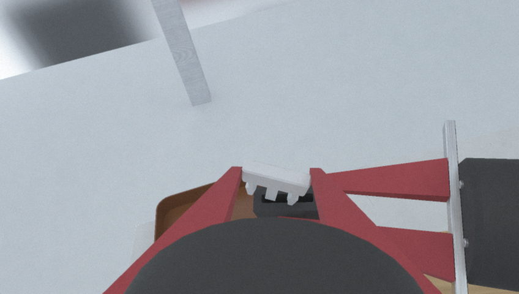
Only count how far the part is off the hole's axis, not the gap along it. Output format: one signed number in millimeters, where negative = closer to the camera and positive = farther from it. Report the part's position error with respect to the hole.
4
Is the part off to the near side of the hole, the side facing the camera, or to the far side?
far
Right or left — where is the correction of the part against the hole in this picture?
Right
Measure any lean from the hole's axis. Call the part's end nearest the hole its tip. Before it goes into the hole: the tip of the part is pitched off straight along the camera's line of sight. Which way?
Away from the lens
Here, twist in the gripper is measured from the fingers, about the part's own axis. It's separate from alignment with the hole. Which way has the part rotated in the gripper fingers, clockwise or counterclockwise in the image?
Clockwise
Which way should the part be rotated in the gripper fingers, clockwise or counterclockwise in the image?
Counterclockwise
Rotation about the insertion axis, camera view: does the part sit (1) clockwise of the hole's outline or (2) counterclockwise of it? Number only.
1
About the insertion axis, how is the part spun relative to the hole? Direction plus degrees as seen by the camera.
CW 12°
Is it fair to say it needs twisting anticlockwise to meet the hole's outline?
Yes
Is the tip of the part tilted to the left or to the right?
The tip is tilted to the left.
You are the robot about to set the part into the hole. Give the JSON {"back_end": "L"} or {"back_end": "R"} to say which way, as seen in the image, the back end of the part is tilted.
{"back_end": "R"}
